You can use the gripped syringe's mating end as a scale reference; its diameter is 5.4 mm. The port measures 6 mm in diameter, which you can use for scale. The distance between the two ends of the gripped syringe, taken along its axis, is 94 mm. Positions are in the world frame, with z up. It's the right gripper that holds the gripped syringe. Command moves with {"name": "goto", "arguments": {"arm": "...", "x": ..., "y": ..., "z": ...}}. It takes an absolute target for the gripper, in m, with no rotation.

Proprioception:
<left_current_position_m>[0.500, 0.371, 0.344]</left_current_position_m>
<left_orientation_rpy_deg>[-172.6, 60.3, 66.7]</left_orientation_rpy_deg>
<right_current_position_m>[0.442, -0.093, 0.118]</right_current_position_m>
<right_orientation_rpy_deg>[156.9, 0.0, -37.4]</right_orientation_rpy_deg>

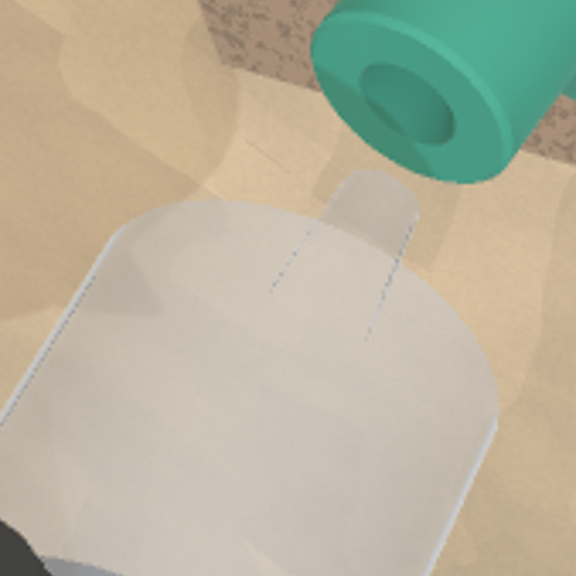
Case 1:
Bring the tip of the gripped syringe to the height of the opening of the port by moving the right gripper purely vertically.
{"name": "goto", "arguments": {"arm": "right", "x": 0.442, "y": -0.093, "z": 0.112}}
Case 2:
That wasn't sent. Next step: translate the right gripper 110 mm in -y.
{"name": "goto", "arguments": {"arm": "right", "x": 0.442, "y": -0.203, "z": 0.118}}
